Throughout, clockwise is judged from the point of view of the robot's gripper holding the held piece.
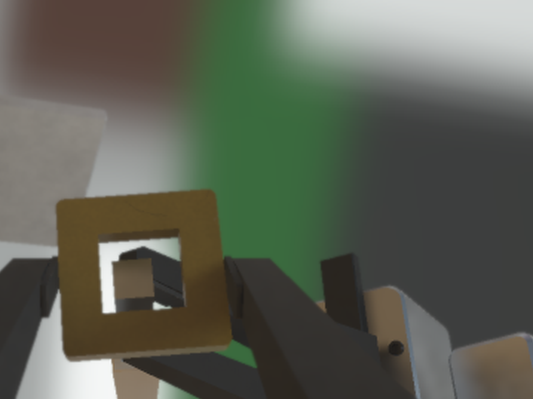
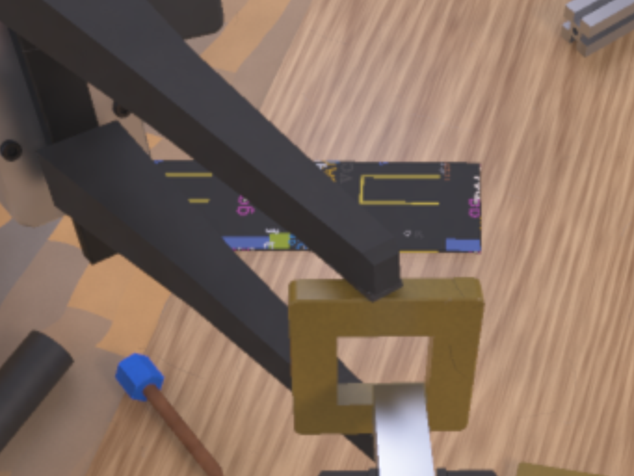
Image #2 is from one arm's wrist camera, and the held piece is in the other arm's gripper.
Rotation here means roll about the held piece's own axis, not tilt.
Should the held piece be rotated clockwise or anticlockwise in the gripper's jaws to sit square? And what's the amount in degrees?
clockwise, 4°
